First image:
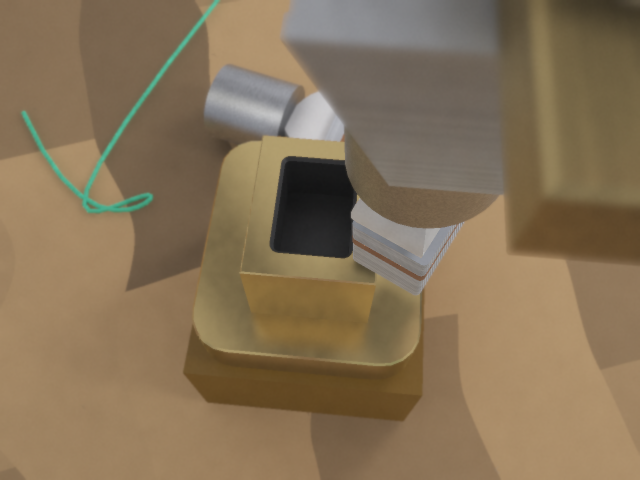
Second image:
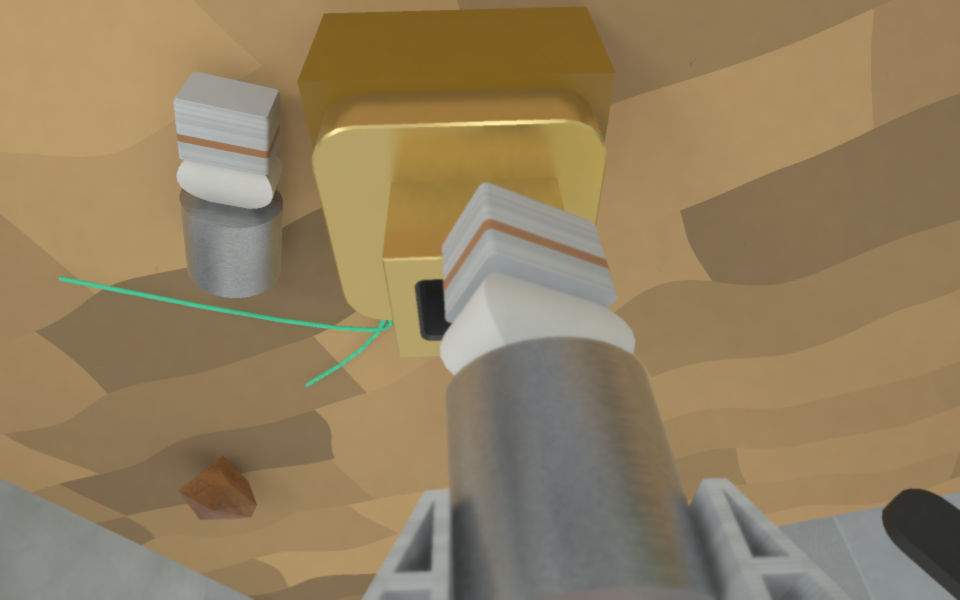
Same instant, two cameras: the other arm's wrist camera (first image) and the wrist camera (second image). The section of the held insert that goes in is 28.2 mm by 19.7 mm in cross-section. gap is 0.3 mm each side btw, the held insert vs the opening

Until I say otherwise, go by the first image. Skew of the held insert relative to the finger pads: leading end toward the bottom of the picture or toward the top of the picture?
up

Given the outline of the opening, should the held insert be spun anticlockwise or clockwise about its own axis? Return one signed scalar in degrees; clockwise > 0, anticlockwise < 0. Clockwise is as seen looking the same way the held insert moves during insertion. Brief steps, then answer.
Across its leading end, its midline runs from (380, 220) to (442, 254)
Matched to the opening, that would run from (375, 235) to (446, 239)
So it's rolled about 28° clockwise
Answer: -28

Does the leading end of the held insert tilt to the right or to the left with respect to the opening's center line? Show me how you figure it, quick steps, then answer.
Leading end at (411, 237)
20 mm back along its center line: (418, 201)
If it were straight, that would be at (422, 199)
The difference has a component of 4.3 px to the left
At about 4.3 px/mm, that's 4.3 / 4.3 = 1.0 mm
Its back end leans asin(1.0 / 20) = 3° that way, so its leading end points to the right
Answer: right

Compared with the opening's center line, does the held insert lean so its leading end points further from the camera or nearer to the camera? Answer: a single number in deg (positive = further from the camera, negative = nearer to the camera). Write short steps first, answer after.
Leading end at (411, 237)
20 mm back along its center line: (418, 201)
If it were straight, that would be at (422, 199)
The difference has a component of 3.2 px nearer to the camera
At about 3.68 px/mm, that's 3.2 / 3.68 = 0.9 mm
Its back end leans asin(0.9 / 20) = 3° that way, so its leading end points further from the camera
Answer: 3

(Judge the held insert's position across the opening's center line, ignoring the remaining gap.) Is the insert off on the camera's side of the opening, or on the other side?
the camera's side

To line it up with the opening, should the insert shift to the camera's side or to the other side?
the other side

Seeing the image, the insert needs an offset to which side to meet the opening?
The left

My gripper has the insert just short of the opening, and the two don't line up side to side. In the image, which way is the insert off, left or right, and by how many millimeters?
Right, 26.6 mm

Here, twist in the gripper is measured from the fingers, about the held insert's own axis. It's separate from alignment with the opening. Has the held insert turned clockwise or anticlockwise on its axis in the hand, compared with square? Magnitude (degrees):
clockwise, 28 degrees
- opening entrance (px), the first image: (315, 204)
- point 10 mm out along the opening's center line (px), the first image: (315, 185)
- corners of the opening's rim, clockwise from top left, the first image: (285, 158), (356, 164), (348, 255), (272, 248)
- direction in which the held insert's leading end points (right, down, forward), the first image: [0.05, 0.41, 0.91]
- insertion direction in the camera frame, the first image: [-0.01, 0.44, 0.90]
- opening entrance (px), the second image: (479, 310)
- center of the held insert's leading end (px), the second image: (517, 233)
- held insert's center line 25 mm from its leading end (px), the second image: (533, 321)
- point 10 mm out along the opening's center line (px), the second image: (480, 340)
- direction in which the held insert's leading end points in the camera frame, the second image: [-0.08, -0.75, 0.66]
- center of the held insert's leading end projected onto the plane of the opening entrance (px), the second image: (516, 226)
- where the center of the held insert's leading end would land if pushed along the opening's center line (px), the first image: (409, 241)
